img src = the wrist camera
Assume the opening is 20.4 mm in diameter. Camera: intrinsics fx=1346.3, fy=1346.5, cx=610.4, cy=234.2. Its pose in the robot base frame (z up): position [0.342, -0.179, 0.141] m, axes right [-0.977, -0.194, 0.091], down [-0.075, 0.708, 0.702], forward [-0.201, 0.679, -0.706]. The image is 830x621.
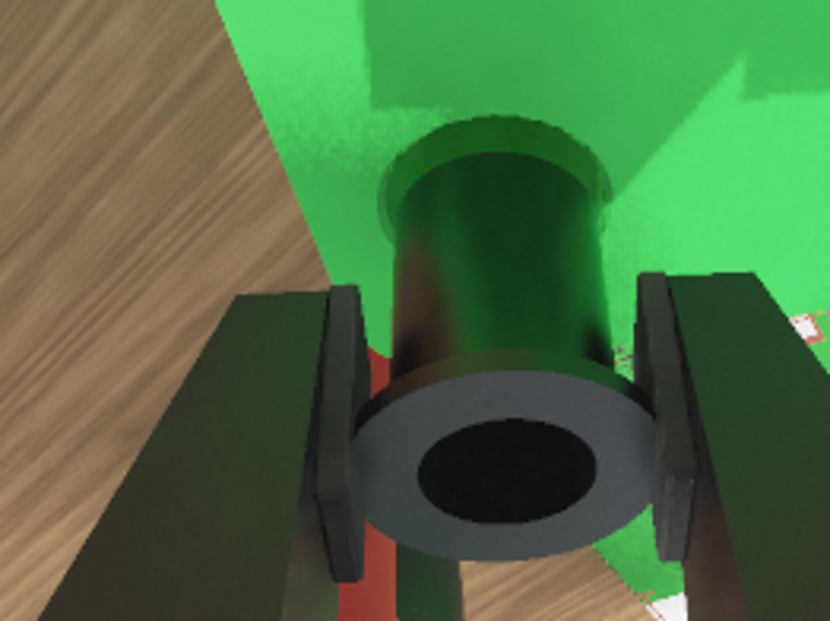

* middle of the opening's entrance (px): (495,205)
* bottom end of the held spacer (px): (496,227)
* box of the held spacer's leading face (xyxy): [395, 151, 597, 296]
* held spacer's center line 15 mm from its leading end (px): (502,353)
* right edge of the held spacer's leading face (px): (597,223)
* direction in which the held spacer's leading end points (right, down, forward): [-0.09, -0.70, 0.71]
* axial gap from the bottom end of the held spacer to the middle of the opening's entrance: 2.8 mm
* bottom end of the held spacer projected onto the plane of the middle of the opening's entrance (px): (495,207)

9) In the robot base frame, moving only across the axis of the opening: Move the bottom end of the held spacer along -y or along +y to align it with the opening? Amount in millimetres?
0.2 mm -y

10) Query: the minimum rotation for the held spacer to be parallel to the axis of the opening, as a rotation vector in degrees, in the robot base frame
[0, 0, 0]

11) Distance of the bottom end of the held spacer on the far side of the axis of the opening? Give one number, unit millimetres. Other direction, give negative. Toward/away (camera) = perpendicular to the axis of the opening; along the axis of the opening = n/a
+0.2

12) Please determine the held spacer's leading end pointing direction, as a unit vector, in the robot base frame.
[0.00, 0.00, -1.00]

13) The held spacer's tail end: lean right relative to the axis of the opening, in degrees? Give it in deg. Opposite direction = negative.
0
